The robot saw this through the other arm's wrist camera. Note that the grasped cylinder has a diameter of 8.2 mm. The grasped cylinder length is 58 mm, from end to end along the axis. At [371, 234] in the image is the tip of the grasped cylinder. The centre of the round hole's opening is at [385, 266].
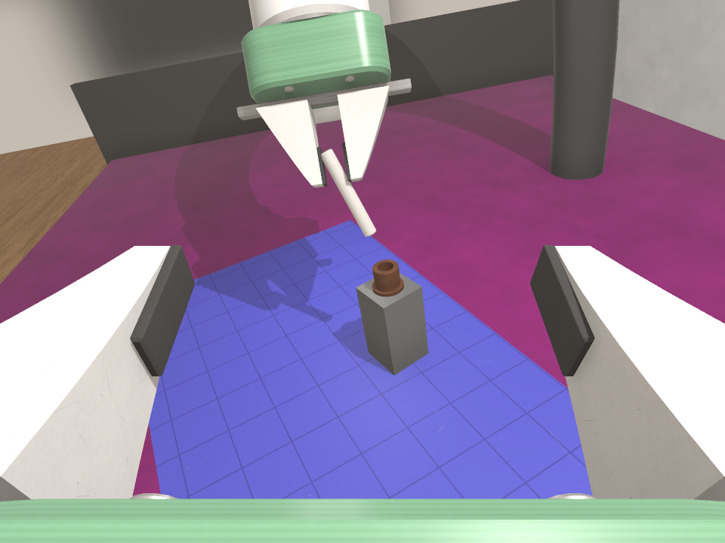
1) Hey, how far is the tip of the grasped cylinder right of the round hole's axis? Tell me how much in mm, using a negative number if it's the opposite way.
-5.8
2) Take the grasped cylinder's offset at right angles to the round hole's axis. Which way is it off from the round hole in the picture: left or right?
Left
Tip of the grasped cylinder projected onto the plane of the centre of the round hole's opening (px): [376, 264]
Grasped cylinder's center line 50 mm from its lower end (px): [331, 163]
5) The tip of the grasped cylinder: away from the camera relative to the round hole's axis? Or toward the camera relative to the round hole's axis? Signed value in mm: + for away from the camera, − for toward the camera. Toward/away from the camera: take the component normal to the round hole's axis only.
+3.8
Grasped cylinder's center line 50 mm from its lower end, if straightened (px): [359, 158]
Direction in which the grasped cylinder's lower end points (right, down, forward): [0.48, 0.83, 0.29]
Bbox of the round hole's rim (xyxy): [377, 261, 393, 271]
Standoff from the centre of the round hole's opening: 23.3 mm
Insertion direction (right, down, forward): [0.15, 0.82, 0.55]
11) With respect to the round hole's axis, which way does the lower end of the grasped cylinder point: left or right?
Right
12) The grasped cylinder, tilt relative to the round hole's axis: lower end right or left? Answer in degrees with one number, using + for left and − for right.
-19.5
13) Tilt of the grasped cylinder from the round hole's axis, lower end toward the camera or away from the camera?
Toward
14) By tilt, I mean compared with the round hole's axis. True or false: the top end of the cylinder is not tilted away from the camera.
False
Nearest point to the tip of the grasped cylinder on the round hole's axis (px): [380, 235]
